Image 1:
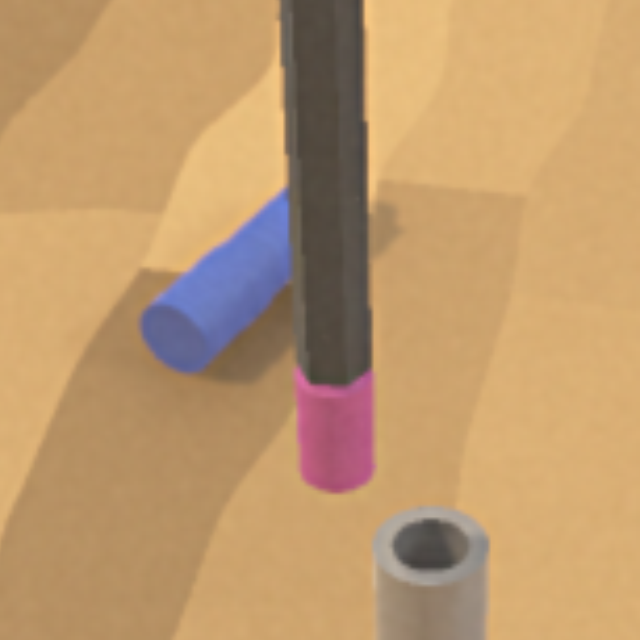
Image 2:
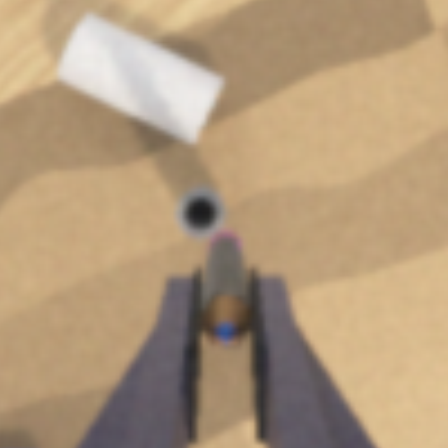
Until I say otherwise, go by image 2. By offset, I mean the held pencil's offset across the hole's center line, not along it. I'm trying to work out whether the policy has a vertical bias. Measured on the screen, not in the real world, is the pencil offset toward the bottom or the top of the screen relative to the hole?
Bottom
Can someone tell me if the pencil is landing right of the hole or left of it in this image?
It's landing right of it.
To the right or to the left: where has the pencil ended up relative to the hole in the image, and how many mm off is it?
To the right, 5.7 mm
